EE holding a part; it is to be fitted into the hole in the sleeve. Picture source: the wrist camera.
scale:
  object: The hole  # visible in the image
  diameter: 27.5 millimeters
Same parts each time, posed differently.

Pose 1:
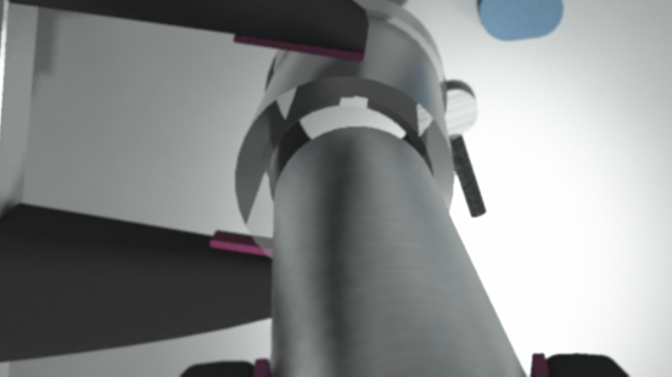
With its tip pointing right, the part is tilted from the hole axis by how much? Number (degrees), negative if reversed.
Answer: -5

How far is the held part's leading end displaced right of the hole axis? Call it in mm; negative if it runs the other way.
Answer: 2.0

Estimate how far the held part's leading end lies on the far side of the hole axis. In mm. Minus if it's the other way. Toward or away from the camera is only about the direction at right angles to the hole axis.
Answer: -1.0

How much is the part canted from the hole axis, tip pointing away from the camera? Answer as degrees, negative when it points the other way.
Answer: 3
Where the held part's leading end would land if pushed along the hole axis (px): (357, 178)
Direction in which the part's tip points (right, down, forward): [-0.14, -0.17, 0.98]

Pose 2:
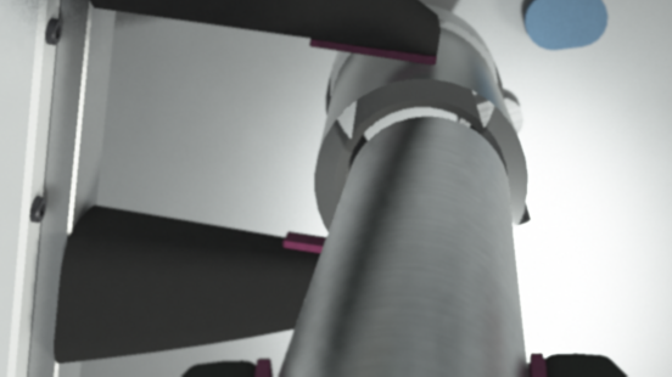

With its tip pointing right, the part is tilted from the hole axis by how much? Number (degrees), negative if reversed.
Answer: 4

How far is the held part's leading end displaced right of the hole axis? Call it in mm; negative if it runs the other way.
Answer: 1.0

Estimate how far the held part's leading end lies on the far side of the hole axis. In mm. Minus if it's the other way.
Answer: -3.6

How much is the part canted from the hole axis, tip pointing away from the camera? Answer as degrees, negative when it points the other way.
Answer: 0
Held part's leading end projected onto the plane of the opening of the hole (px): (425, 163)
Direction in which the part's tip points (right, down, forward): [0.03, -0.20, 0.98]

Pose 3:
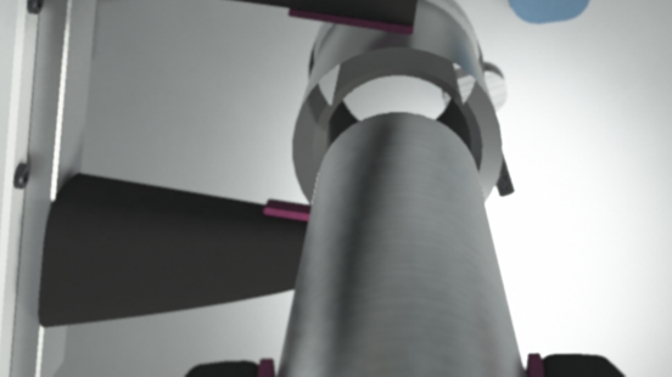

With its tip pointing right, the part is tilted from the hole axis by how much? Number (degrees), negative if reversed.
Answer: 0

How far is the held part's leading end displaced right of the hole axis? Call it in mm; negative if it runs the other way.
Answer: 0.0

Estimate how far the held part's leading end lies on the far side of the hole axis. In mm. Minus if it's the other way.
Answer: 0.0

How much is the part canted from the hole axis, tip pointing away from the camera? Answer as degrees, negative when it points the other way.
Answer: 0
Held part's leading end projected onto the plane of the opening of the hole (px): (397, 150)
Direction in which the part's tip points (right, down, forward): [-0.04, -0.21, 0.98]

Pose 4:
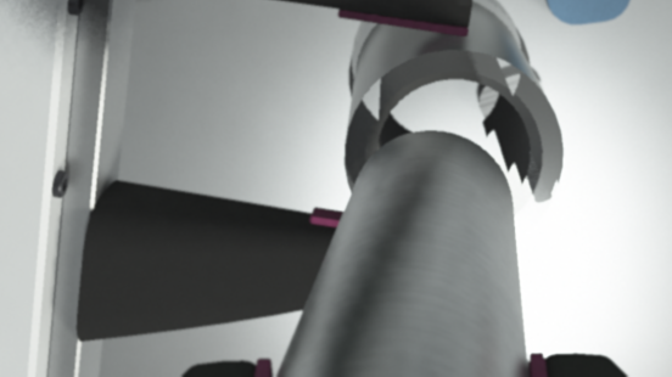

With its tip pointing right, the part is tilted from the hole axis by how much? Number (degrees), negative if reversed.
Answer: 4

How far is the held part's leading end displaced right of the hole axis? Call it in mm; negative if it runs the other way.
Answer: -4.8

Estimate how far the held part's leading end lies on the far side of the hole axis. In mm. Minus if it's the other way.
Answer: 4.1

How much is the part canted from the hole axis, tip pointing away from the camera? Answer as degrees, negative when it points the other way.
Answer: 3
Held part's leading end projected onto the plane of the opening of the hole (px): (430, 183)
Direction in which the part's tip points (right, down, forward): [0.04, -0.16, 0.99]

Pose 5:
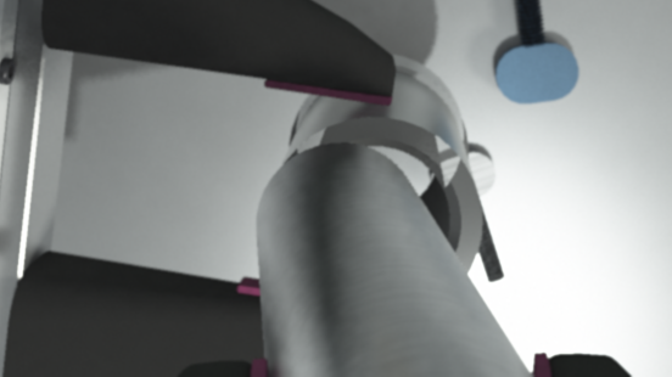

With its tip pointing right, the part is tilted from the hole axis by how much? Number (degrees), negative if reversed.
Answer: -8

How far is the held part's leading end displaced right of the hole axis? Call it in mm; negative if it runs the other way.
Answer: -6.4

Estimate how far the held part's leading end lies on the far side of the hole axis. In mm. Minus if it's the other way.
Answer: -4.0
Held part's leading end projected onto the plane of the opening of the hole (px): (341, 198)
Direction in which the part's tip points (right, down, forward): [-0.18, -0.13, 0.98]

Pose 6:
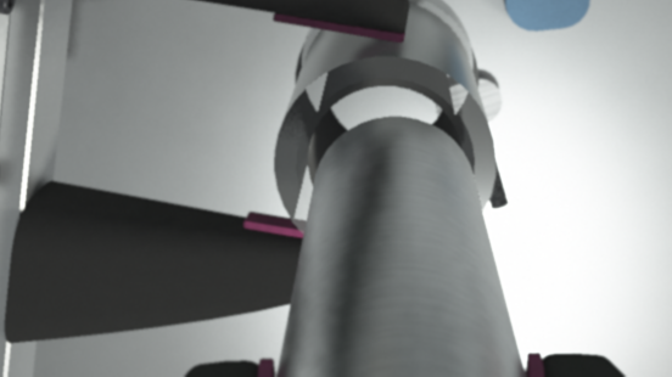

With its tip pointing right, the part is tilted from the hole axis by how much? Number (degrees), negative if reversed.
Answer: -1

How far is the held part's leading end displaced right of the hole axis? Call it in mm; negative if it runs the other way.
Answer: 1.6

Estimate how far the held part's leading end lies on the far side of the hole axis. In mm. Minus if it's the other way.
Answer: 1.4

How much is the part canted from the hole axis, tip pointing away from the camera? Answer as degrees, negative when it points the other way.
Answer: 1
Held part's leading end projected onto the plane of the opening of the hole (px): (394, 172)
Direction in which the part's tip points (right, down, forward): [-0.04, -0.20, 0.98]

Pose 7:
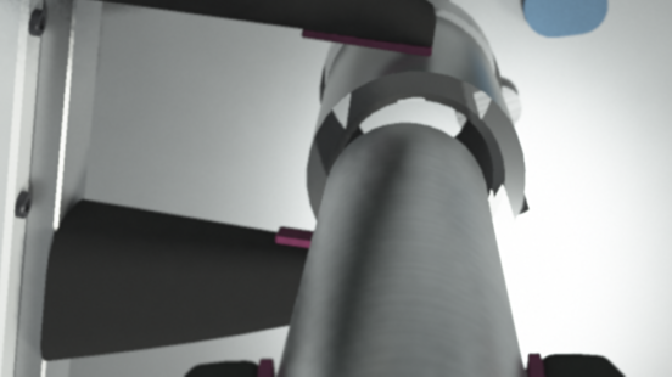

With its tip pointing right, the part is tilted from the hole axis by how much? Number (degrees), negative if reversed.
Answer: 1

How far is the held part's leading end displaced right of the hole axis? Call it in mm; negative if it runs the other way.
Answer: -2.0

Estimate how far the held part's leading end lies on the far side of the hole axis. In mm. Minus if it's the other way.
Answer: -0.3

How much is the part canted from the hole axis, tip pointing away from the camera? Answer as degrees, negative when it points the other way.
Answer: 2
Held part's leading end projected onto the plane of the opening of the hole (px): (405, 177)
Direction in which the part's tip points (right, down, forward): [-0.02, -0.18, 0.98]

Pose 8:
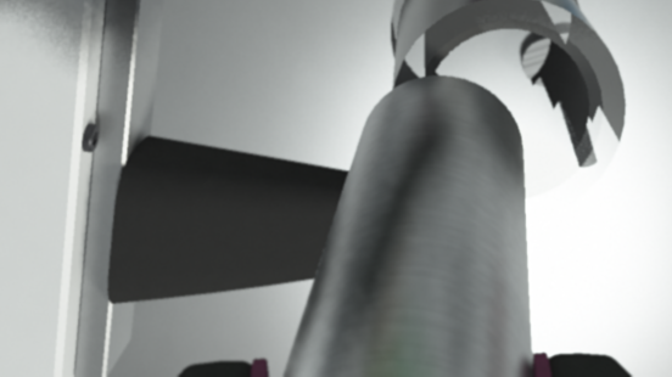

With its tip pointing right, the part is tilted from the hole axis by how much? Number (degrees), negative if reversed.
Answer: 5

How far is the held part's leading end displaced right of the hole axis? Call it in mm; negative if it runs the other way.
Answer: -11.8

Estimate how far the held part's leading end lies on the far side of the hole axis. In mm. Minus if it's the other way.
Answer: 3.8

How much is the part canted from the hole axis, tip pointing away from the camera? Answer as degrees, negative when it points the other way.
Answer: -4
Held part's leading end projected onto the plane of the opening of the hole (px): (441, 145)
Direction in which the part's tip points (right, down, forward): [0.06, -0.31, 0.95]
